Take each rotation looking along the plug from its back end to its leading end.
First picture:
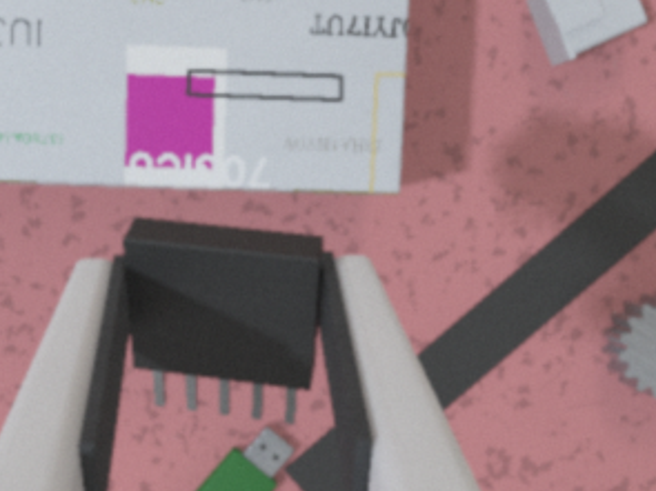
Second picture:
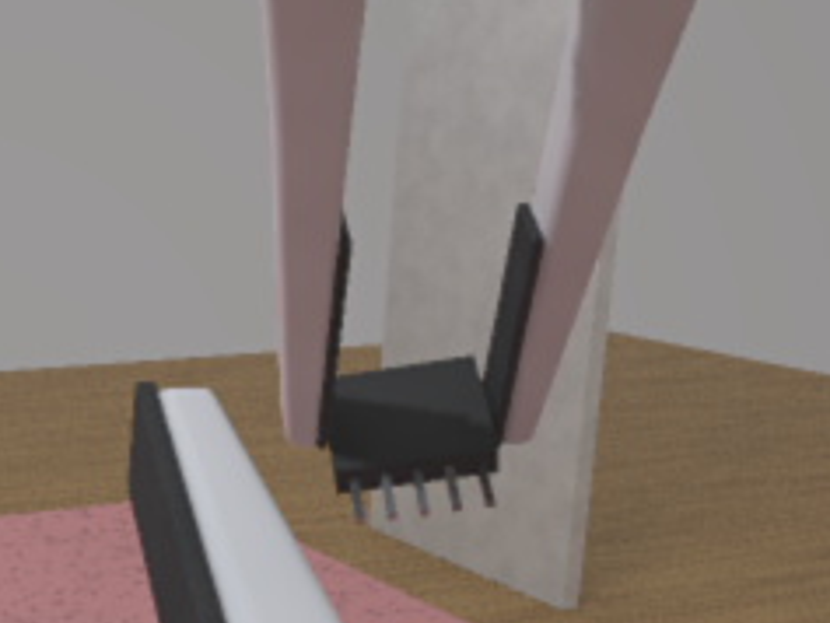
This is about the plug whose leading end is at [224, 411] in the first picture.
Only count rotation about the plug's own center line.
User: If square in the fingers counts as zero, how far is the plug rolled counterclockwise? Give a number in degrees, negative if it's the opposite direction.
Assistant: -12
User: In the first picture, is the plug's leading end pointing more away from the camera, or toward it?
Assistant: away
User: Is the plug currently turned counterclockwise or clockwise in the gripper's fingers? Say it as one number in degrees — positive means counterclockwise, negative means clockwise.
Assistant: -12
